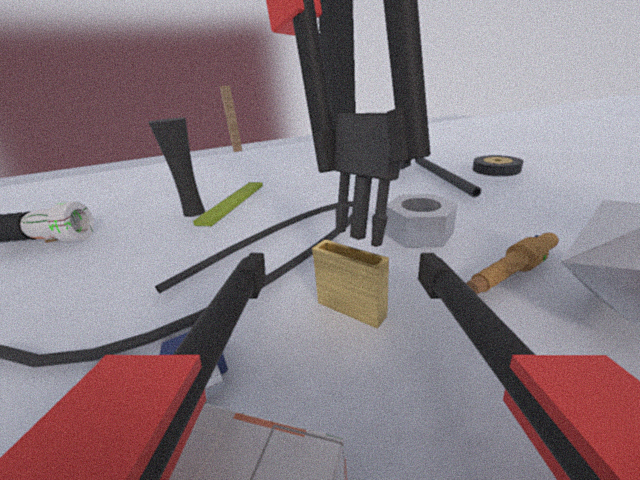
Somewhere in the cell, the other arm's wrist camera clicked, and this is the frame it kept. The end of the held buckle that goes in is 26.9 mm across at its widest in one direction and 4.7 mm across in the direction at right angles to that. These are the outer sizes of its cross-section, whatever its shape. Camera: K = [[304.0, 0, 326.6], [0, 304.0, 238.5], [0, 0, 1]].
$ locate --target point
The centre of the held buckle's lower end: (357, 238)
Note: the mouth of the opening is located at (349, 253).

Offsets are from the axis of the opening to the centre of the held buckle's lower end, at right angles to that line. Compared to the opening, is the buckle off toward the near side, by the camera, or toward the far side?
Toward the far side, 11 mm.
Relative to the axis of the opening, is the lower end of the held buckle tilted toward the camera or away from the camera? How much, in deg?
toward, 9°
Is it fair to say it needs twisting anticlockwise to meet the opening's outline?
Yes
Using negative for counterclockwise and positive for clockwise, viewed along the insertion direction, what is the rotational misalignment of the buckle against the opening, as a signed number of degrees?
+11°
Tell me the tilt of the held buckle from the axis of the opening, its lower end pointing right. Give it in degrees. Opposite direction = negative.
-7
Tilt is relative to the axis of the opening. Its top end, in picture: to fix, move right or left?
left
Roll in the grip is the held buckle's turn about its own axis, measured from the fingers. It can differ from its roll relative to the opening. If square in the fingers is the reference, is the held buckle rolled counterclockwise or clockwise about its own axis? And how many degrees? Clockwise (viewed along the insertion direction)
counterclockwise, 2°
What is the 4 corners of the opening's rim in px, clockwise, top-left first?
(317, 248), (325, 242), (383, 258), (376, 266)
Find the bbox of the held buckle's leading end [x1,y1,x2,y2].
[334, 230, 382, 247]
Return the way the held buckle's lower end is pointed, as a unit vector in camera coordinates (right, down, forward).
[-0.06, 0.94, 0.32]
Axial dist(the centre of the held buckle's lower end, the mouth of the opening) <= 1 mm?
yes
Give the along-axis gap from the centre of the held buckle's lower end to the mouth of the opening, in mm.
1 mm
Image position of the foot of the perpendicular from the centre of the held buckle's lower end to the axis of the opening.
(348, 251)
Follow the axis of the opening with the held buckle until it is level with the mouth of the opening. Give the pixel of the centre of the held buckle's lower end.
(357, 239)
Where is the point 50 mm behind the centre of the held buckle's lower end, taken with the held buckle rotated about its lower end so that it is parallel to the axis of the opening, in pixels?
(354, 118)
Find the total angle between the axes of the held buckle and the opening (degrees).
12°
